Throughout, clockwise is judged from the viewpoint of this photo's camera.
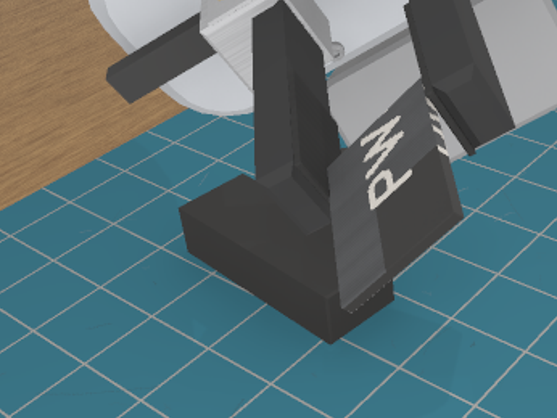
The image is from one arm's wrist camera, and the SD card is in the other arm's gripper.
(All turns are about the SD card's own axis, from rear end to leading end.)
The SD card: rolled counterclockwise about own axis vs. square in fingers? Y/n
Yes
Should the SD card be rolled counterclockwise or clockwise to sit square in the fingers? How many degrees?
Clockwise, 18°
